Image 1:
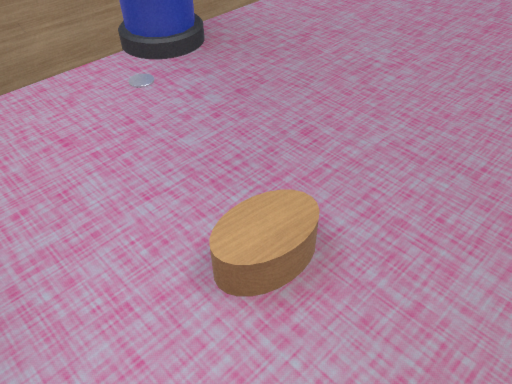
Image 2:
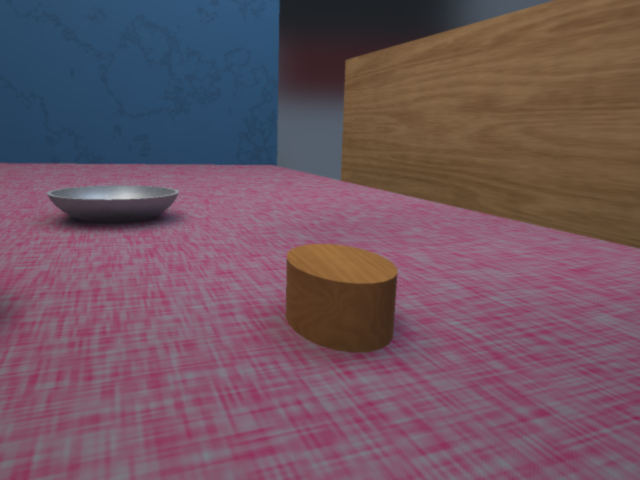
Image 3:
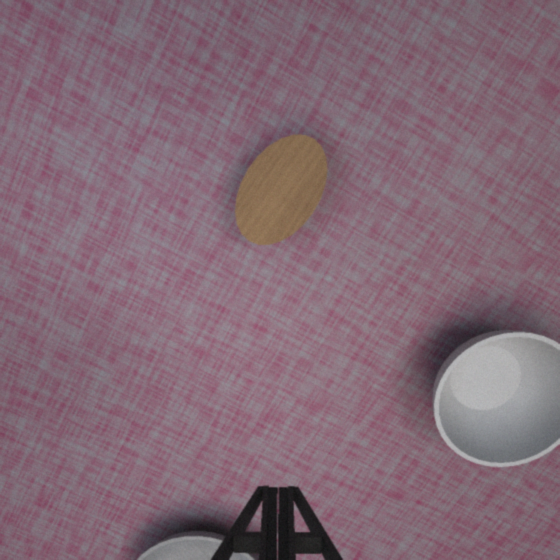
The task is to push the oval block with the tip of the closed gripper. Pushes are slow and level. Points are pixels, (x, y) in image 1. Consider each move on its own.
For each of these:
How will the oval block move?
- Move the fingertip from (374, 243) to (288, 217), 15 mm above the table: It slides, and turns counterclockwise by about 30° (seen from above).
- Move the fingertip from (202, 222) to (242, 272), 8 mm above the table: It slides, and turns counterclockwise by about 50° (seen from above).
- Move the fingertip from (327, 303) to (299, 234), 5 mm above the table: It slides, and turns counterclockwise by about 45° (seen from above).
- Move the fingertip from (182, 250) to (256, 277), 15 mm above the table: It slides, and turns counterclockwise by about 40° (seen from above).
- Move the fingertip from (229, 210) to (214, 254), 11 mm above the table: It slides, and turns counterclockwise by about 25° (seen from above).
